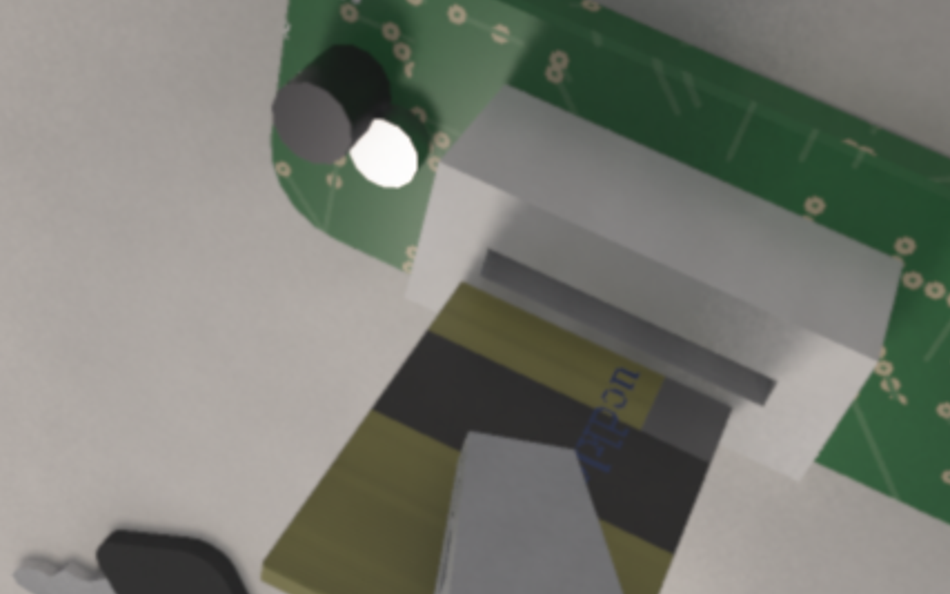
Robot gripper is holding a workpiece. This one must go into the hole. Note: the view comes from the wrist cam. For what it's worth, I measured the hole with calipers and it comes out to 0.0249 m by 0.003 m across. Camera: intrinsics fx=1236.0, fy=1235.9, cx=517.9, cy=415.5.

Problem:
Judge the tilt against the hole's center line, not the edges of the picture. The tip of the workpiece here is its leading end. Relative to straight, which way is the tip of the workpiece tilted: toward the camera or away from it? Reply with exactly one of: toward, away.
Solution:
toward

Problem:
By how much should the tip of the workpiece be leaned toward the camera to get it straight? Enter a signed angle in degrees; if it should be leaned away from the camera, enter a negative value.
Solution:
-2°

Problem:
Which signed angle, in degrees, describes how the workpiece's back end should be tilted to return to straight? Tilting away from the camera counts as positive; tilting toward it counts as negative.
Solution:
-2°

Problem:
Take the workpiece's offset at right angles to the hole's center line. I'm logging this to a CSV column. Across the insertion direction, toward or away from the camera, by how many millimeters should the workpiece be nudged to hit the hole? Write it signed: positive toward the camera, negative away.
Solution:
3.5

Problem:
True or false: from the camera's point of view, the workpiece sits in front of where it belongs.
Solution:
False

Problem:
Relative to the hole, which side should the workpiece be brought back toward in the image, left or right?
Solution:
Right

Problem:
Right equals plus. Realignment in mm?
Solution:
1.4 mm

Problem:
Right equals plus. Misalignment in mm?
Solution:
-1.4 mm
